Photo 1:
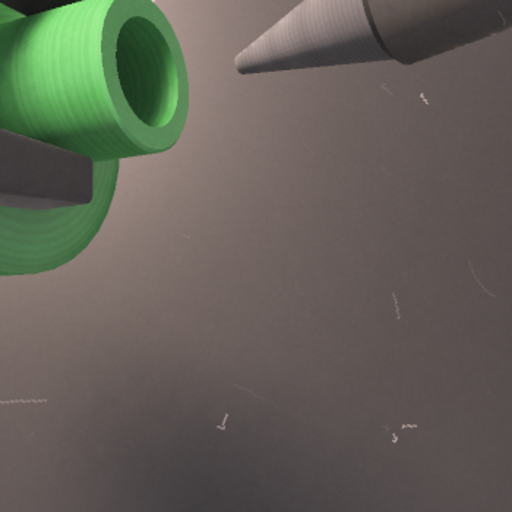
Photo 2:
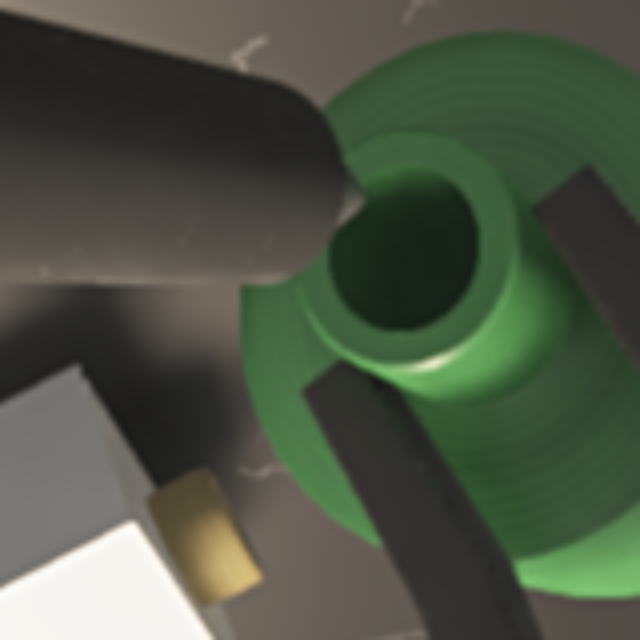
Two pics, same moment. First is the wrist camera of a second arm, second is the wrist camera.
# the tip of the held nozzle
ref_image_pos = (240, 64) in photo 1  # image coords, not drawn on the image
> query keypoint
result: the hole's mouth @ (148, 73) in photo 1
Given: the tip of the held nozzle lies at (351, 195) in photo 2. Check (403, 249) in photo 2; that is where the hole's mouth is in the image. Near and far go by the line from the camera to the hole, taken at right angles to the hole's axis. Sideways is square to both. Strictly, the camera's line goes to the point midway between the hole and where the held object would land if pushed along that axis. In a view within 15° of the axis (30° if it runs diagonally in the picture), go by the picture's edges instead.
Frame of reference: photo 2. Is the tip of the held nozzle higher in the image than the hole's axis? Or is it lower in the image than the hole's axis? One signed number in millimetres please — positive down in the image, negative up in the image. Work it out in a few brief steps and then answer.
Tip at (351, 195), hole at (403, 249)
Gap along the axis ≈ 12.6 mm
Pushed straight in, it lands at (401, 231)
Its miss has a component of 18.6 px up in the image
Scale that way ≈ 12.38 px/mm
Offset = 18.6 / 12.38 = 1.5 mm
Final answer: -1.5

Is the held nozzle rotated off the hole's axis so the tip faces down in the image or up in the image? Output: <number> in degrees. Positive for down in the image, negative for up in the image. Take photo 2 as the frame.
-11
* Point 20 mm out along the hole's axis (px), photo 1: (291, 43)
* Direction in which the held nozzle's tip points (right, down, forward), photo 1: [-0.80, 0.10, 0.59]
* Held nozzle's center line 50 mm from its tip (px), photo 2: (57, 156)
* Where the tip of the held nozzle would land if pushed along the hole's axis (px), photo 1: (154, 82)

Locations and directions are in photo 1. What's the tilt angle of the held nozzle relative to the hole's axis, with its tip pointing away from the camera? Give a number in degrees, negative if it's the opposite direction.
6
